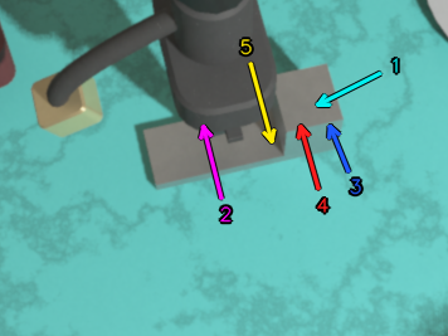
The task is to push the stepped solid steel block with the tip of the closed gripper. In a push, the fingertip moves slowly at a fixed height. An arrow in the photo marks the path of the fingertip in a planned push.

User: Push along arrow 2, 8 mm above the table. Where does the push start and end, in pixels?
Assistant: From [221, 197] to [203, 127]

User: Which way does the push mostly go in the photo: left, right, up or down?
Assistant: up

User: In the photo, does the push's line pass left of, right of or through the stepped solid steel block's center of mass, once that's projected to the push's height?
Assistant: Left of it

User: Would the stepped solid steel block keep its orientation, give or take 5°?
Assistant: No
